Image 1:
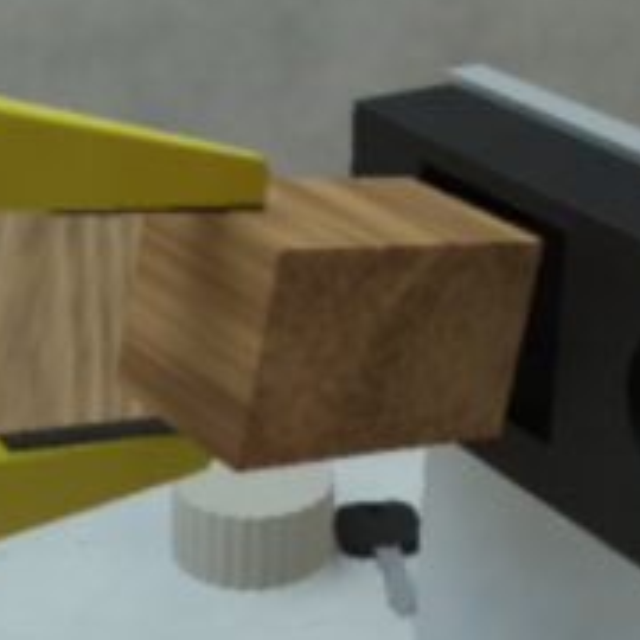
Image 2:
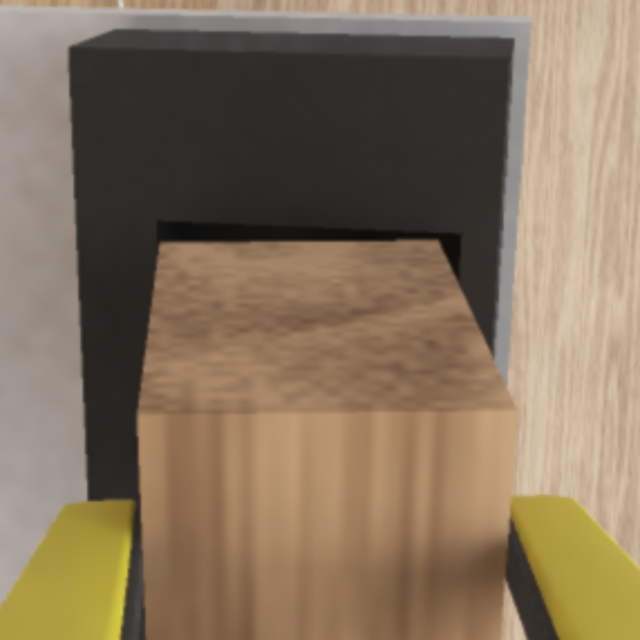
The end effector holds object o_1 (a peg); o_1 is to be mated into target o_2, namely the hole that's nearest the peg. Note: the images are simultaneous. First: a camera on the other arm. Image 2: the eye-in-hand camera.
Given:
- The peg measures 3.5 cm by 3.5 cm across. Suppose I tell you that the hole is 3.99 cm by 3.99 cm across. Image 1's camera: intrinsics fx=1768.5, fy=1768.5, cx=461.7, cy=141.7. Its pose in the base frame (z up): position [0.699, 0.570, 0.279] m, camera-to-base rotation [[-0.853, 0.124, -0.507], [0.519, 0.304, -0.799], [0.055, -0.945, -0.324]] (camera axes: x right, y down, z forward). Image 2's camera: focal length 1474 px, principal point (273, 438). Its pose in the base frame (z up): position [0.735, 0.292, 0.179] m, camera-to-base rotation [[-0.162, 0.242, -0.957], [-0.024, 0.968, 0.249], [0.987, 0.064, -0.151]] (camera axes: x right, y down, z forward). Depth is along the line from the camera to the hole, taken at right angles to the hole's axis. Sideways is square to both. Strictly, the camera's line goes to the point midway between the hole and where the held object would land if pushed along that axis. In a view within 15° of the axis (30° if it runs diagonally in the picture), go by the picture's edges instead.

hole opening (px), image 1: (483, 300)
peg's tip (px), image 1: (452, 303)
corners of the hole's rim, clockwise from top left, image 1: (420, 159), (567, 231), (549, 448), (410, 360)
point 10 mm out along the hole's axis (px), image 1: (438, 312)
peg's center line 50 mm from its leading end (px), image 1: (216, 319)
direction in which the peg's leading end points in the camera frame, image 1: [0.73, 0.01, 0.69]
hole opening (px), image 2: (304, 373)
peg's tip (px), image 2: (298, 371)
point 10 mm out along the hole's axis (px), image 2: (293, 397)
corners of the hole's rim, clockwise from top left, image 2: (156, 220), (461, 233), (446, 519), (163, 499)
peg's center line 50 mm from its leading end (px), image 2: (322, 555)
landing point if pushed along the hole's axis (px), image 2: (304, 359)
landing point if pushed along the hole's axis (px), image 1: (476, 296)
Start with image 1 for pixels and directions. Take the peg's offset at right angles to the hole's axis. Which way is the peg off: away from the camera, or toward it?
away
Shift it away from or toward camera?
Toward
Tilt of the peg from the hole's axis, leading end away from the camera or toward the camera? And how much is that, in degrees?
away, 8°
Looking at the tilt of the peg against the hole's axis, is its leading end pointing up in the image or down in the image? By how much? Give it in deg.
down, 8°
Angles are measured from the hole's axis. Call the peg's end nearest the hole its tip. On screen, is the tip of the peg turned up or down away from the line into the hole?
down
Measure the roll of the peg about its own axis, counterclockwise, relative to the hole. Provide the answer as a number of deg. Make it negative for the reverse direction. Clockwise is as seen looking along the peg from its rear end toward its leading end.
0
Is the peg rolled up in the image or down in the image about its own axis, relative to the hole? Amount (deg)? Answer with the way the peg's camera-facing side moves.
0°
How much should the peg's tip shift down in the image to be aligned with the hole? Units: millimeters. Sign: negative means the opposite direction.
0.9
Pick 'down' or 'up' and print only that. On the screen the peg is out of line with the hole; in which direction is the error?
up
